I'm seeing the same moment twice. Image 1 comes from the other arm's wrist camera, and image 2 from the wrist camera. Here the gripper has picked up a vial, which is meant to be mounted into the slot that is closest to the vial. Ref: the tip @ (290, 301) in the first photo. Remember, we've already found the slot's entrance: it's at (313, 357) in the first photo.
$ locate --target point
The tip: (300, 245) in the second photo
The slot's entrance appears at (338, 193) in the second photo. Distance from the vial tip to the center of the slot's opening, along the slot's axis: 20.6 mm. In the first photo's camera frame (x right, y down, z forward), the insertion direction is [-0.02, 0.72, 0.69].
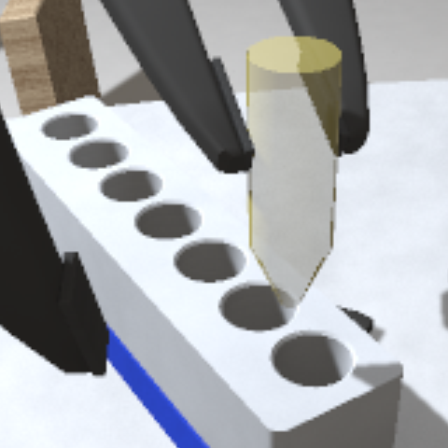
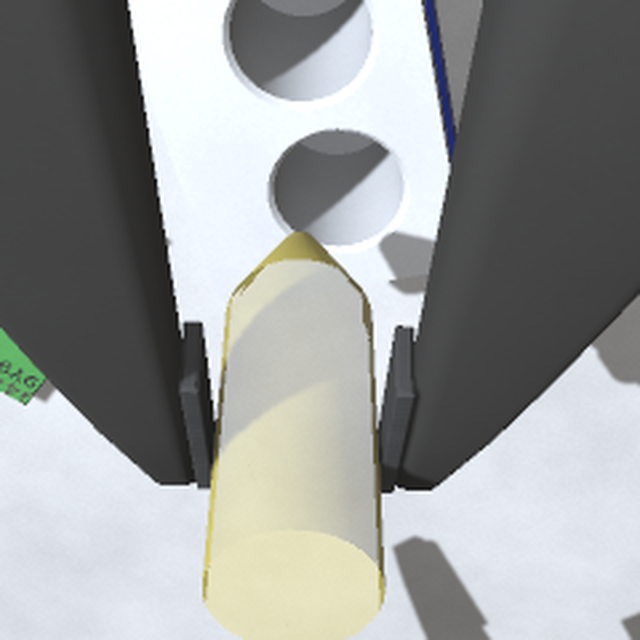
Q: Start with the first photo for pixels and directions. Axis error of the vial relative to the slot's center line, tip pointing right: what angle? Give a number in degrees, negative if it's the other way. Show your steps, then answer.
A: Tip at (290, 301)
50 mm back along its center line: (292, 143)
If it were straight, that would be at (292, 143)
The difference has a component of 0.0 px right
At about 4.06 px/mm, that's 0.0 / 4.06 = 0.0 mm
Its rear end leans asin(0.0 / 50) = 0° that way
Final answer: 0
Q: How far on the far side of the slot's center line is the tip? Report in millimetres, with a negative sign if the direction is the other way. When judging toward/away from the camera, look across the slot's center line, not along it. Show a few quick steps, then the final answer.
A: The first photo: tip at (290, 301), slot at (313, 357)
The second photo: tip at (300, 245), slot at (338, 193)
Let g be the gap along the axis, d the offset away from the first photo's camera, and s the offset to the right in the first photo
s ≈ -7.1 mm
In the first photo it looks 15.4 mm out along the axis: 0.75 g + 0.67 d + 0.01 s = 15.4
In the second photo it looks 8.1 mm out along the axis: 0.52 g - 0.77 d + 0.36 s = 8.1
Solving: g = 20.6 mm, d = 0.1 mm
Final answer: 0.1
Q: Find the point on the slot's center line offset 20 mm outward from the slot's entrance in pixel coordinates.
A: (315, 303)
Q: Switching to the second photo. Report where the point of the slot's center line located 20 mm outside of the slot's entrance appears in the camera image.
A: (339, 259)
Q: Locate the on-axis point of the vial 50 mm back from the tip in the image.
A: (296, 455)
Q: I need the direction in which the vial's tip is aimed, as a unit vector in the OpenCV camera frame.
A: [0.00, -0.71, 0.70]
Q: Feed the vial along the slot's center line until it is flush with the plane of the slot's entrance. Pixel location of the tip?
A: (301, 179)
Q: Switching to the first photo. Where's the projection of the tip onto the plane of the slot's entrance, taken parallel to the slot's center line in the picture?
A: (289, 356)
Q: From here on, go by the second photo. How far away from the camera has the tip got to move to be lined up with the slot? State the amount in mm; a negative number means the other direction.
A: 2.9
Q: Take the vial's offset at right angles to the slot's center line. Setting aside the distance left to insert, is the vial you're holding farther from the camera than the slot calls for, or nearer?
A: Nearer
